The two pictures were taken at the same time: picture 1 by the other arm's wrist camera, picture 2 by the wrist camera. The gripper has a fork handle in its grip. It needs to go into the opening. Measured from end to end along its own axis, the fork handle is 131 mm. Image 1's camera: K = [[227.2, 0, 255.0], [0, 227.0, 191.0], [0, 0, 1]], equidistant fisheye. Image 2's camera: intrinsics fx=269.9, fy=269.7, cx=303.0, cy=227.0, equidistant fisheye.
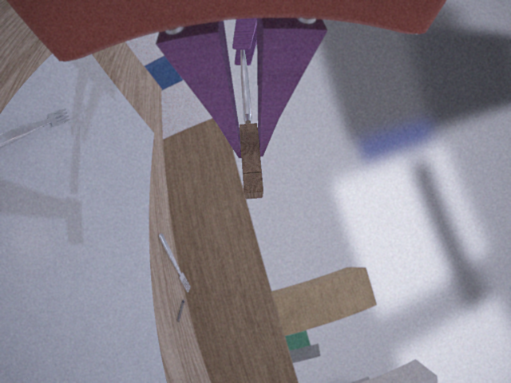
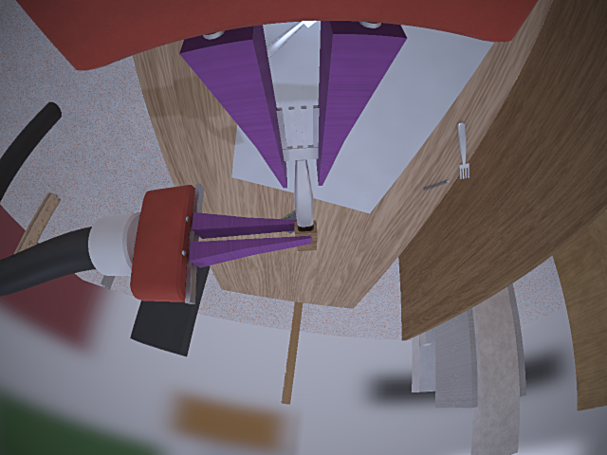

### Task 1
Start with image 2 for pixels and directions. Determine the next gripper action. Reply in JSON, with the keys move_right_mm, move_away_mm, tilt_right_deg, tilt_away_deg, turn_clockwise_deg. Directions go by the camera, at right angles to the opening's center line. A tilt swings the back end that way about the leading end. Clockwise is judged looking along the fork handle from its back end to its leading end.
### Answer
{"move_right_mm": 0.0, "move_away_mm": 0.0, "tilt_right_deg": 0, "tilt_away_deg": 0, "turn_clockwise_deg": 0}

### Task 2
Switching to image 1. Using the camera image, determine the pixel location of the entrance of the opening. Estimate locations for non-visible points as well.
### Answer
(248, 130)

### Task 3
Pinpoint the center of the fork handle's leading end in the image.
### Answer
(248, 123)

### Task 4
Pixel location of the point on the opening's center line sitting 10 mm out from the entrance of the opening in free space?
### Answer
(247, 118)

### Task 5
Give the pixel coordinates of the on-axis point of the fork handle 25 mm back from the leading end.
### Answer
(246, 96)

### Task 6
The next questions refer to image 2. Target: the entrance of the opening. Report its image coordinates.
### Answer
(305, 227)

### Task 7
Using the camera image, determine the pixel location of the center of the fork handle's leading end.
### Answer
(305, 224)

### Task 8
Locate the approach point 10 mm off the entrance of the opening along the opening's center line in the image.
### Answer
(305, 222)

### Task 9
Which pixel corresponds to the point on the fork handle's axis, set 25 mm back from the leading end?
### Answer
(304, 211)

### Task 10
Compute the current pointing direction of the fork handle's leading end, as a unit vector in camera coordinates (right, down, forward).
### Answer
[0.03, 0.38, 0.92]

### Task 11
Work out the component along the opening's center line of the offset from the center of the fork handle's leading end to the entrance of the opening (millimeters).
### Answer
6.1

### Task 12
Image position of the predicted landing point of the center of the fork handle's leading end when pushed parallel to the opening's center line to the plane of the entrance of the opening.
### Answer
(305, 227)

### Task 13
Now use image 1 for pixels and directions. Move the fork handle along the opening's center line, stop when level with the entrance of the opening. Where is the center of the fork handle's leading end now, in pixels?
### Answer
(248, 130)
